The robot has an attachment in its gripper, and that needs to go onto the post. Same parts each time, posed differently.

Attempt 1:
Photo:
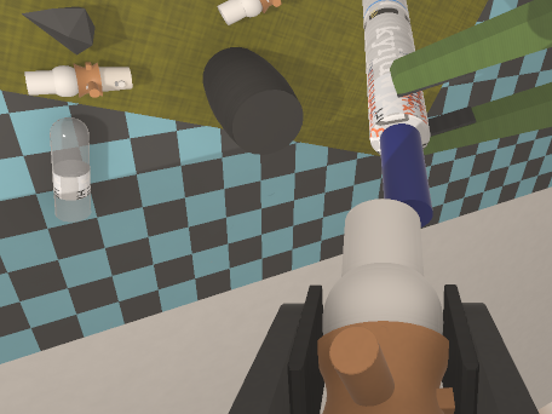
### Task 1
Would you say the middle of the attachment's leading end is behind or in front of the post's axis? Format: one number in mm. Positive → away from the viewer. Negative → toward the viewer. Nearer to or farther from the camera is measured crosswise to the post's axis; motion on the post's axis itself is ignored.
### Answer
+0.7

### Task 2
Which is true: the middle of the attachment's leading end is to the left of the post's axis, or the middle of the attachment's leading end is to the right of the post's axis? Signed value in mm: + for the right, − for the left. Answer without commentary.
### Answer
-5.0
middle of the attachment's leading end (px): (382, 222)
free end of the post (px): (409, 215)

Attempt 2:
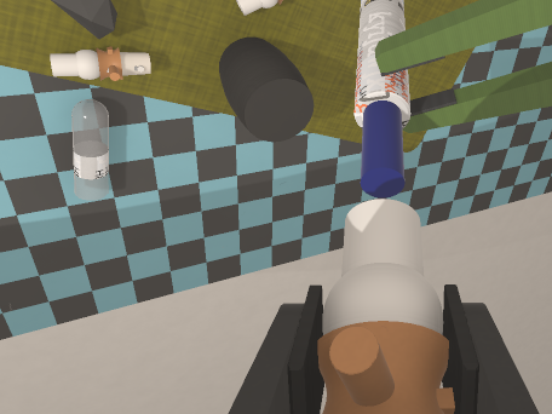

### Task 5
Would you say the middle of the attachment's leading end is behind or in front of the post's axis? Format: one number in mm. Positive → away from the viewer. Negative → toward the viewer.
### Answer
0.0

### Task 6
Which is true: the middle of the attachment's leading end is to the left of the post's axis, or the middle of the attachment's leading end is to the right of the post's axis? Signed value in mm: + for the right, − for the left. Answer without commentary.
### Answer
0.0
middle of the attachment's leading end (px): (382, 222)
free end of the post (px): (382, 183)

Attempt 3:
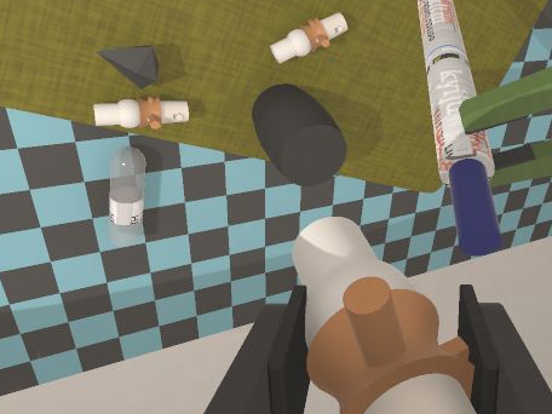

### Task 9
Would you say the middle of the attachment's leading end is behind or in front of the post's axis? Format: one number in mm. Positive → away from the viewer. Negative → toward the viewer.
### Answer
-6.0

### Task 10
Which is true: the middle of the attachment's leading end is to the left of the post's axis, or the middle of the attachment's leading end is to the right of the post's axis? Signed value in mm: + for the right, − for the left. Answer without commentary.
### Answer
-29.6
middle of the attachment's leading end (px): (327, 246)
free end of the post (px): (480, 242)

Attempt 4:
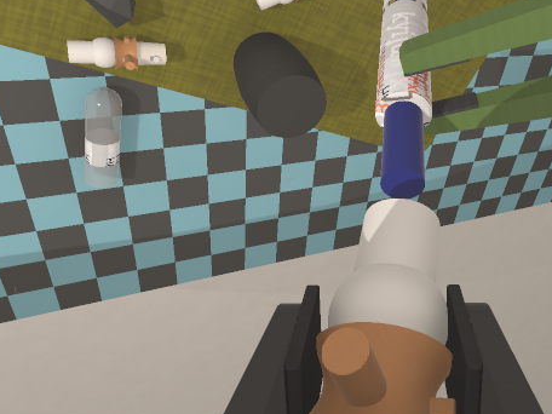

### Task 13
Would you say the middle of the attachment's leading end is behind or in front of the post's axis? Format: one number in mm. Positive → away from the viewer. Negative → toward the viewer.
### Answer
0.0

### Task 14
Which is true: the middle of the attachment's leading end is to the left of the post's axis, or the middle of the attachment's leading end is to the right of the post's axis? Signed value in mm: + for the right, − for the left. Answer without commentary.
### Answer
0.0
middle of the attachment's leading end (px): (402, 221)
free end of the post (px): (402, 184)

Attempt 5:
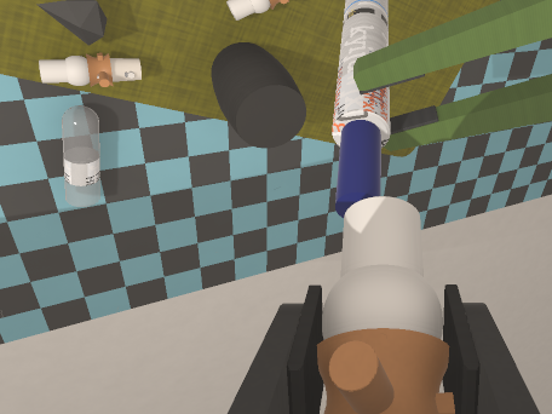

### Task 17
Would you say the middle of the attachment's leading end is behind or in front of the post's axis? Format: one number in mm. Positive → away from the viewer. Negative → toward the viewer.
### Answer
-2.6

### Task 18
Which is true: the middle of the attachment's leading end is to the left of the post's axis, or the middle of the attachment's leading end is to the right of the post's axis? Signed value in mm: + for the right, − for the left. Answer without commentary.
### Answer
+4.5
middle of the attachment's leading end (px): (382, 218)
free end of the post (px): (358, 207)
